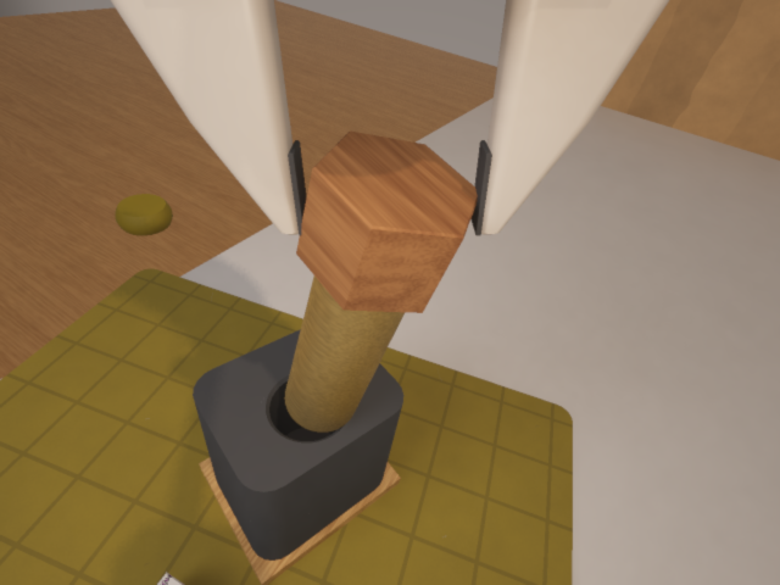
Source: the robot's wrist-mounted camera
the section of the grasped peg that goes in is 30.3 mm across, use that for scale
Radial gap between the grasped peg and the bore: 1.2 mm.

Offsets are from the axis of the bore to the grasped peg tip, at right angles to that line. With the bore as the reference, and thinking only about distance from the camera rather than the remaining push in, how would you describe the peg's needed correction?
Closer to the camera
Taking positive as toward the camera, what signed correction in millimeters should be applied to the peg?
+1.2 mm
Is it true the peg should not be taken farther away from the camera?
Yes
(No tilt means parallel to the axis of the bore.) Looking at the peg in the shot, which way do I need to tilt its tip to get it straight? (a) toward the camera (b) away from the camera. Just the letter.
a
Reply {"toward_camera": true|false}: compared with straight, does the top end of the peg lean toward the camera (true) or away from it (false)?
{"toward_camera": true}
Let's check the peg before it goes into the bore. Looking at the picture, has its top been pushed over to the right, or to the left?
Right
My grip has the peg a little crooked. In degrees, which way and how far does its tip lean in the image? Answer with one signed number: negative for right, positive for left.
9°
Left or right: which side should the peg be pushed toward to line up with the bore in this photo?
left
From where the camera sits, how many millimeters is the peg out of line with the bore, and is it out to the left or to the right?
5.0 mm, to the right
